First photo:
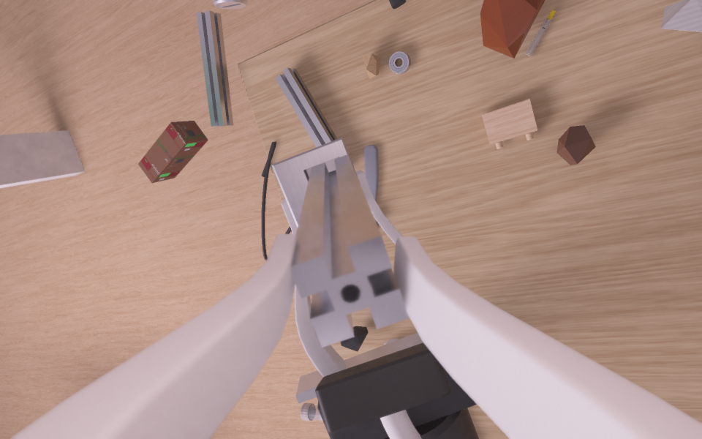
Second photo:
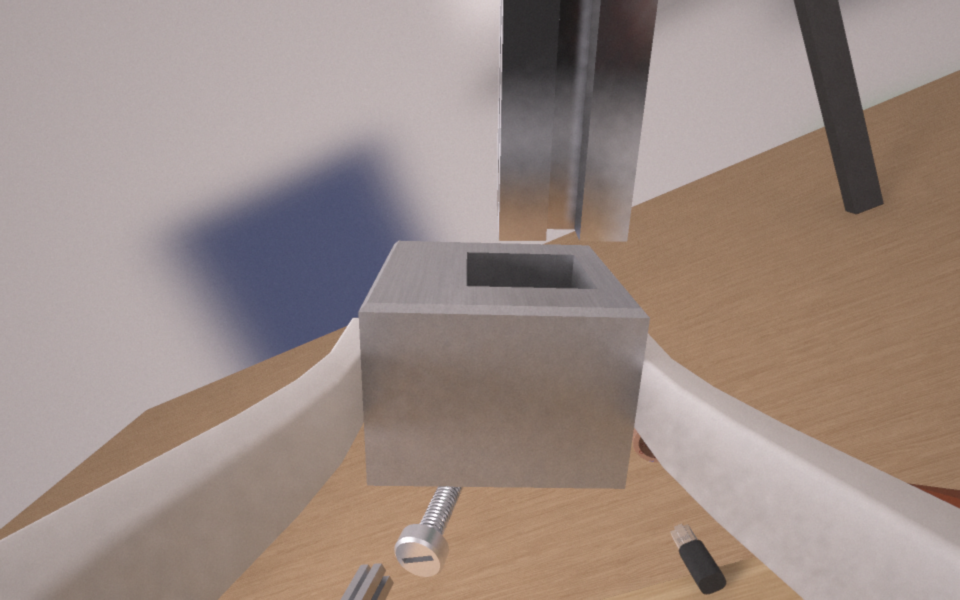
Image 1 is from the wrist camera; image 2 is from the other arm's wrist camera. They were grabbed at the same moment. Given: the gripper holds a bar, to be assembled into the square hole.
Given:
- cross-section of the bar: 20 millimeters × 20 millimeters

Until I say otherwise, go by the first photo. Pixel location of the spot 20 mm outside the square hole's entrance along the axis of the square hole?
(327, 183)
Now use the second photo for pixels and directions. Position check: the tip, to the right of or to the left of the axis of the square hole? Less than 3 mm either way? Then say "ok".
right
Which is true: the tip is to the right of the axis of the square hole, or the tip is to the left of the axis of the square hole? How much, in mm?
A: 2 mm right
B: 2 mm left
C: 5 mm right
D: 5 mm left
C
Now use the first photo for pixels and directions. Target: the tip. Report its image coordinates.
(336, 178)
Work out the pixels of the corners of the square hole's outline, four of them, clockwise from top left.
(303, 170), (339, 156), (352, 192), (317, 205)
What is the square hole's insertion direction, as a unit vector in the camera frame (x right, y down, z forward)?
[-0.05, -0.16, 0.99]
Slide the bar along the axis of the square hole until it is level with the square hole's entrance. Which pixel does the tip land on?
(335, 177)
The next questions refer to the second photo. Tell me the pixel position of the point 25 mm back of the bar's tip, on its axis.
(566, 62)
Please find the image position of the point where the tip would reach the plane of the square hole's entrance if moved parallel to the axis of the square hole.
(551, 268)
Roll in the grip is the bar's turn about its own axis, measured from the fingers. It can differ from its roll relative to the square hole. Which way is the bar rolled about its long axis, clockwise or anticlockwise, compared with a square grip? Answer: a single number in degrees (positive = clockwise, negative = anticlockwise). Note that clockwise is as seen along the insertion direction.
-21
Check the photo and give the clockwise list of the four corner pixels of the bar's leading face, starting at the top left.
(496, 203), (602, 204), (627, 241), (498, 240)
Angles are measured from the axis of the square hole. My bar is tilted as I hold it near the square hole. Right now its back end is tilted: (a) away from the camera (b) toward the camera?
b
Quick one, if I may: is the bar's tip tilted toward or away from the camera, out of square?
Away
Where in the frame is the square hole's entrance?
(525, 268)
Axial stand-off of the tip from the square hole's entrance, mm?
9 mm
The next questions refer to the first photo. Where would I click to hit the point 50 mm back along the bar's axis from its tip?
(338, 200)
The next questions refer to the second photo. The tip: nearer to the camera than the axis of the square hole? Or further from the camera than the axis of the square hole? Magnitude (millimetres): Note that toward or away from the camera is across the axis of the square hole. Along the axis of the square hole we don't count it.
further, 1 mm
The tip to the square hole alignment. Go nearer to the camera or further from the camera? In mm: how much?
nearer, 1 mm
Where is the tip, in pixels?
(555, 220)
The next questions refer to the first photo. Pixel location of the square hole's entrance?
(328, 181)
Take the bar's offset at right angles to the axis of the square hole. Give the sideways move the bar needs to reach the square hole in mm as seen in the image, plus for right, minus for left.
-4 mm
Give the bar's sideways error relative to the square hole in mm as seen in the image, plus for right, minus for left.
+4 mm
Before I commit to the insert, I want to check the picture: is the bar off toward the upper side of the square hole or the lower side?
It's off toward the upper side in the picture.
